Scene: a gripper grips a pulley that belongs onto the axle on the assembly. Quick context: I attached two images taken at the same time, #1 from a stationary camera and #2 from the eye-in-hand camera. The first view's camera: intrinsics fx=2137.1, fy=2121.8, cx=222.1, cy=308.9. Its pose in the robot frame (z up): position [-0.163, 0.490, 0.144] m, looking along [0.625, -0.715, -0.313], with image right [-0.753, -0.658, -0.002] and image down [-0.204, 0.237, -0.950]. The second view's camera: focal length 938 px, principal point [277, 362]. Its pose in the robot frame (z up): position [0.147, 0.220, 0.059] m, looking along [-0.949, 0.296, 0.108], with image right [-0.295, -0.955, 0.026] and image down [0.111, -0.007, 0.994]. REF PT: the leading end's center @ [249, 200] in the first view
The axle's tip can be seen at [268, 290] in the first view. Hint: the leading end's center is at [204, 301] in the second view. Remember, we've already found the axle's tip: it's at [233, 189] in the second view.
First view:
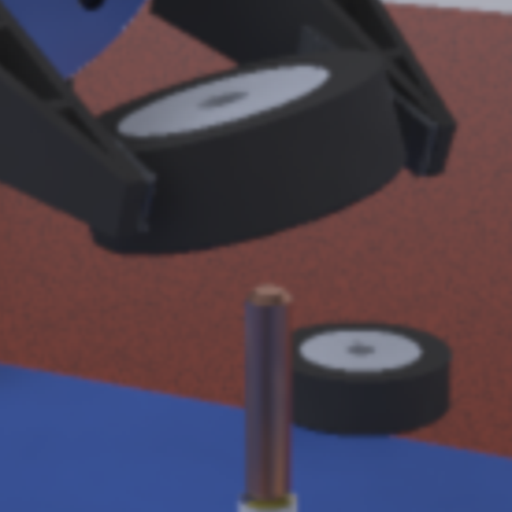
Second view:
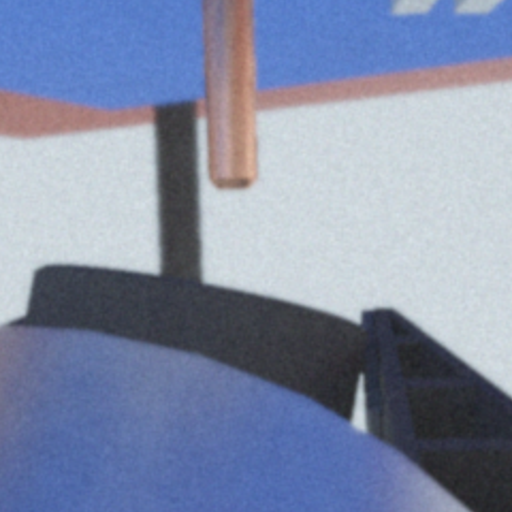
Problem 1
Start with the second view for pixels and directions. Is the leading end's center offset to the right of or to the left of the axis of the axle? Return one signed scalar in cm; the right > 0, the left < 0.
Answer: -0.45

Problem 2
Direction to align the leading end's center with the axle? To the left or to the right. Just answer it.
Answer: right

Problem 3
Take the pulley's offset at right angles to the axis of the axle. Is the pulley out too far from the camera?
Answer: Yes

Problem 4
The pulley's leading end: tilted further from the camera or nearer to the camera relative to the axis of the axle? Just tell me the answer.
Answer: further

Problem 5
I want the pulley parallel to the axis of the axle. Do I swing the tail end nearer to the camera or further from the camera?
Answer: further
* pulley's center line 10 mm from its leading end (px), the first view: [231, 133]
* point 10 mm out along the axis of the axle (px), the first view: [269, 224]
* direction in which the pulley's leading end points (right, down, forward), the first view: [0.25, 0.92, 0.28]
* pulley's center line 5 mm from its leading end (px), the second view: [197, 336]
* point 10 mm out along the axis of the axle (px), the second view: [235, 265]
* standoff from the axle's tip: 1.48 cm
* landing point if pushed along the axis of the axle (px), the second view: [200, 191]
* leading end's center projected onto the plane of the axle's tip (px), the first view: [249, 298]

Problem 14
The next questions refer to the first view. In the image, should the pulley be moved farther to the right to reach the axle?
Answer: Yes

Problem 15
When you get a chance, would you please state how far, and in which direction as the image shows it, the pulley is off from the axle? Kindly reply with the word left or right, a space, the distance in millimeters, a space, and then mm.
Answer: left 2.8 mm

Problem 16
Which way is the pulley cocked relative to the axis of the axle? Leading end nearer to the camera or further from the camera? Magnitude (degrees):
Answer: 1° nearer
